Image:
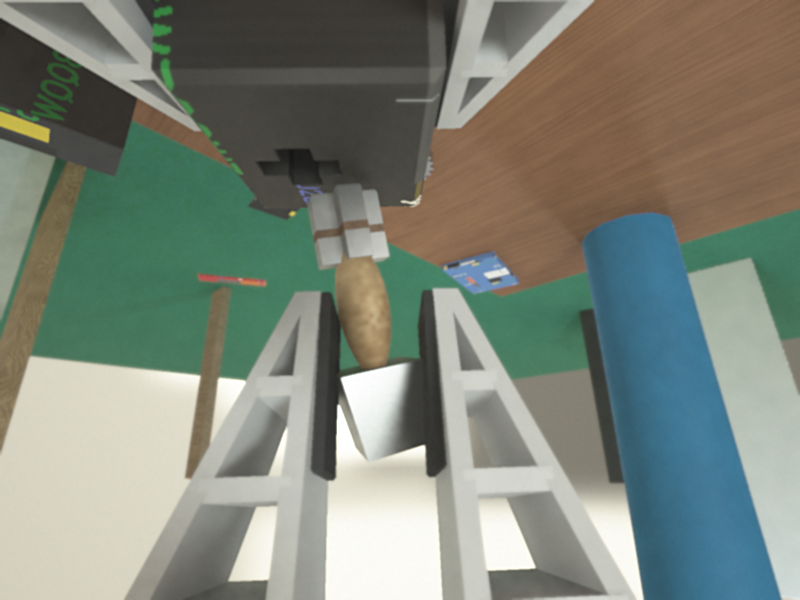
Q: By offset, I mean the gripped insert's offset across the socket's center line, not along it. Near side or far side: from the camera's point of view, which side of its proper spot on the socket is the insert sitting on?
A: Far side
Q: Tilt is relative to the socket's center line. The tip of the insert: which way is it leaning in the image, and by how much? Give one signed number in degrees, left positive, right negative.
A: 10.1°
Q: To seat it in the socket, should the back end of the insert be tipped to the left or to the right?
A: left
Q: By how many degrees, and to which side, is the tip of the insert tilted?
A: 10.1° to the left
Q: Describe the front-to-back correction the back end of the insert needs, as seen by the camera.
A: Leaning toward the camera
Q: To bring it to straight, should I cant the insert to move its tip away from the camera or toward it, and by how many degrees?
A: Tip away from the camera, 3.5°
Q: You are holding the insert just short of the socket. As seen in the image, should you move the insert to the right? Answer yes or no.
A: No
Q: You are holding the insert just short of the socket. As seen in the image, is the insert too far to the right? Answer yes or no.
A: Yes
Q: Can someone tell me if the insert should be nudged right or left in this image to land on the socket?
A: It should be nudged left.
